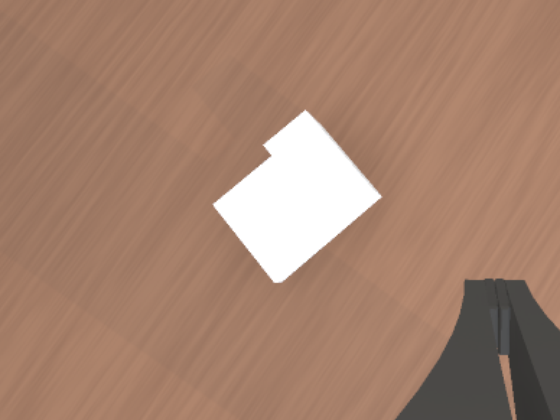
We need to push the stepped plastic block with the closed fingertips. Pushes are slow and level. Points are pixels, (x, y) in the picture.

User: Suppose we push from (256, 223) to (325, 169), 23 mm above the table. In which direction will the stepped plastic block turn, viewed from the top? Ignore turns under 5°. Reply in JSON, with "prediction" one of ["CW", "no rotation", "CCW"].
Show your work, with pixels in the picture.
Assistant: In the picture, it goes mostly right.
The center of mass is at (307, 189). Projected to the push's height, it's at (303, 187).
The push's line passes through the center of mass.
Pushing right, through the center of mass, slides it with almost no turn.
Answer: {"prediction": "no rotation"}
